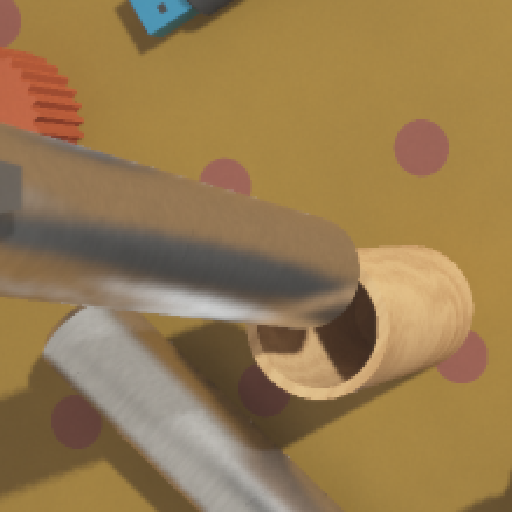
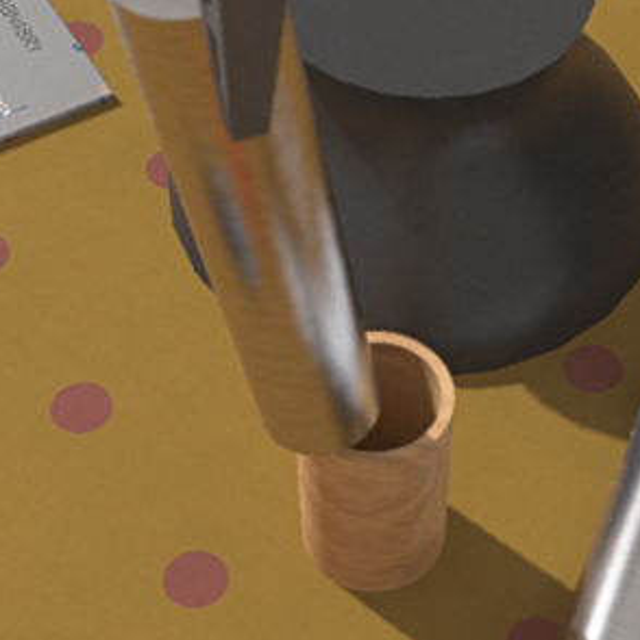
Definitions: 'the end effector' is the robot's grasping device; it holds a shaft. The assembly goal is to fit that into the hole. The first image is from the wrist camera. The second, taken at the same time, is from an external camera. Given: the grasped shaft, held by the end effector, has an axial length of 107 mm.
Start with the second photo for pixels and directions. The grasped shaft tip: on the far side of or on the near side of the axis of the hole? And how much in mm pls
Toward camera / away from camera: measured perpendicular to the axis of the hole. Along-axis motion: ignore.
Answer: Near side, 3.4 mm

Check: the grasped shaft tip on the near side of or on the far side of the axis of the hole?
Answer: Near side

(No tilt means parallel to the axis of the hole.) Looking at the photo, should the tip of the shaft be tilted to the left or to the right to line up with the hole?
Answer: To the left.

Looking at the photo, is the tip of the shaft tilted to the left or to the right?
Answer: To the right.

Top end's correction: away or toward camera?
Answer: away
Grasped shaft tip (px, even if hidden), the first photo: (312, 273)
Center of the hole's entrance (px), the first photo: (317, 325)
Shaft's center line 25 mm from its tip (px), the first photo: (232, 257)
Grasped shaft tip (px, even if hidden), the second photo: (321, 408)
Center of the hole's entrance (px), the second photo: (374, 395)
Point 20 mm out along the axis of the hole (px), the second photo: (374, 323)
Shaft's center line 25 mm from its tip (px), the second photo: (298, 328)
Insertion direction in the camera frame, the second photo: [-0.05, 0.53, 0.85]
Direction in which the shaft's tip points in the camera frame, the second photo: [0.07, 0.45, 0.89]
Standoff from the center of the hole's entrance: 1.4 mm
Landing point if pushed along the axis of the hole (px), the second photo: (322, 413)
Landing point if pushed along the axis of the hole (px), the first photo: (315, 273)
